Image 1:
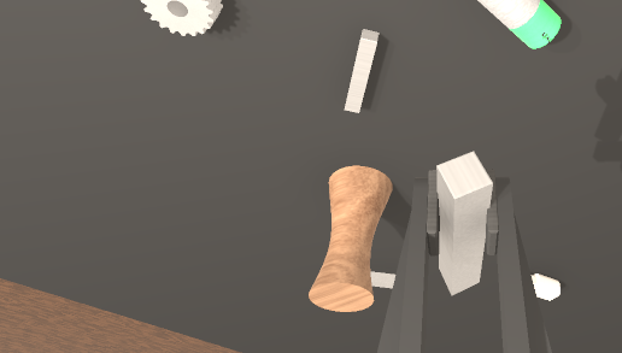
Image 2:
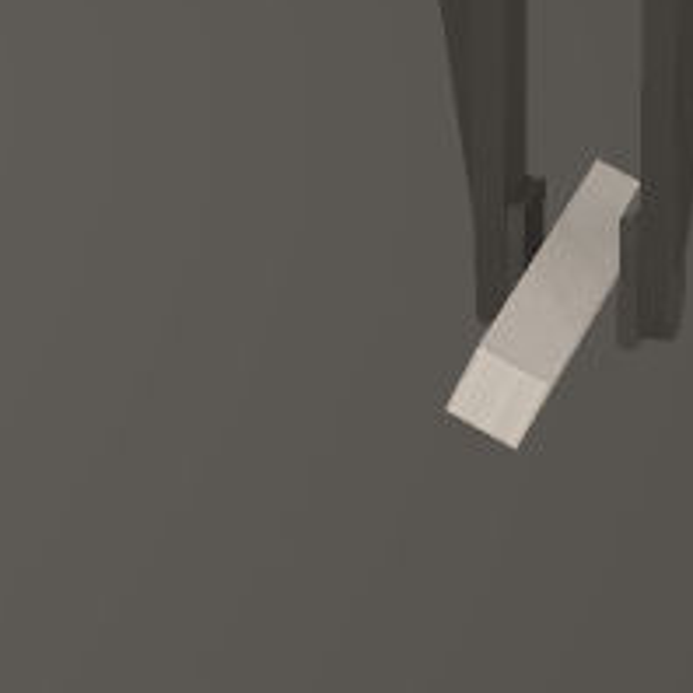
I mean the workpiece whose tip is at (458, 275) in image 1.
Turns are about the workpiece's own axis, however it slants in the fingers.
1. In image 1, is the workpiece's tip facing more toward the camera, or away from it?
away
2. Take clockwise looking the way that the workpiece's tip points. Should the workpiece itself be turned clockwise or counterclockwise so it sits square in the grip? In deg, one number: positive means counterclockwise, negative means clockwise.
-25
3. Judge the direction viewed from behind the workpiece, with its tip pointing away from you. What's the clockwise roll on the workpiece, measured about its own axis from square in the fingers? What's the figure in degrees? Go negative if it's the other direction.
-25
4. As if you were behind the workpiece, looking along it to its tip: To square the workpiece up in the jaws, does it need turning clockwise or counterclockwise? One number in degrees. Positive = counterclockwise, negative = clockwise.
-25
